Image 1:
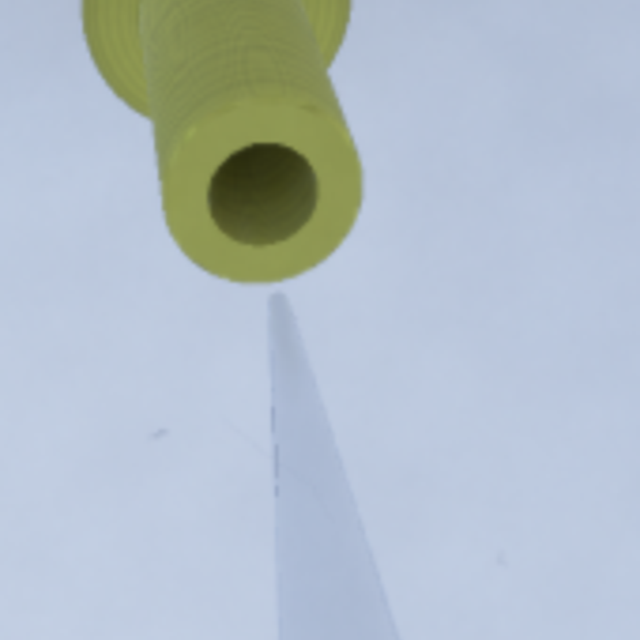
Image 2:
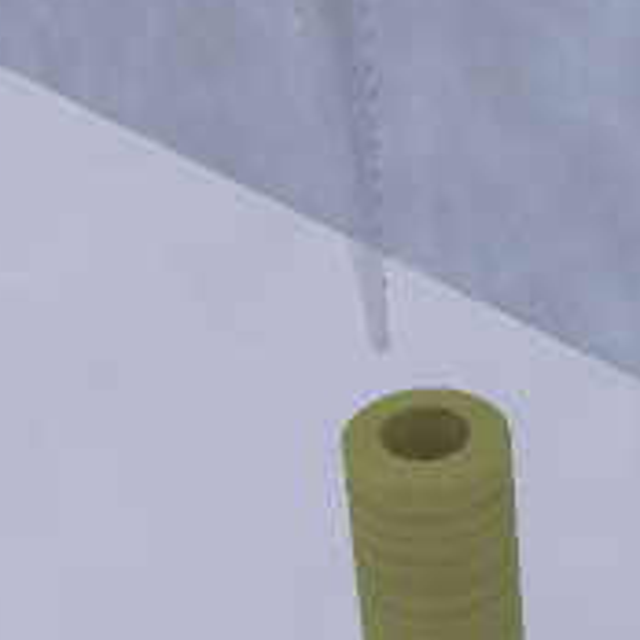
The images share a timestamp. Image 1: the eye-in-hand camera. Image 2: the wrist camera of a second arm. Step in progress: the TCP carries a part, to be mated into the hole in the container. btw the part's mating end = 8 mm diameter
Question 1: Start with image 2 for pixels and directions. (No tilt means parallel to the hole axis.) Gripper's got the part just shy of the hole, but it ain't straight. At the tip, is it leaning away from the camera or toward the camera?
Toward
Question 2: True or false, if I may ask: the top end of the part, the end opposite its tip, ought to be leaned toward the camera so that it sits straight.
True
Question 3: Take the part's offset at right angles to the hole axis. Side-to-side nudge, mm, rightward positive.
3.3 mm
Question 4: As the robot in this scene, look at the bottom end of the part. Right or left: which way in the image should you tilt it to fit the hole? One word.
left
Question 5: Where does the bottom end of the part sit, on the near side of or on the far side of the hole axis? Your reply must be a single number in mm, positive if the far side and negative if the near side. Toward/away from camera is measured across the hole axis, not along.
+5.1
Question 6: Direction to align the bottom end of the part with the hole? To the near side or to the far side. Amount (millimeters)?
Near side, 5.1 mm
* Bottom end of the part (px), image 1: (278, 300)
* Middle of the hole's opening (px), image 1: (262, 195)
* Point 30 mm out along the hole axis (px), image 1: (308, 378)
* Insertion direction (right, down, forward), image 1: [0.04, -0.54, 0.84]
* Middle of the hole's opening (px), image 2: (425, 433)
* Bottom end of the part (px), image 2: (381, 348)
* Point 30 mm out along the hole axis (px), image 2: (399, 137)
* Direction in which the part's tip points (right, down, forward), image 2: [0.15, 0.94, 0.31]
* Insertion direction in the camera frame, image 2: [0.10, 0.91, 0.40]
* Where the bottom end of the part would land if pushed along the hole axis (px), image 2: (386, 404)
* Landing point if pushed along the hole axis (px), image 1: (270, 266)
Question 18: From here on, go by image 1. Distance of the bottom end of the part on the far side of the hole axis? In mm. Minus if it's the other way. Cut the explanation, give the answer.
+6.0
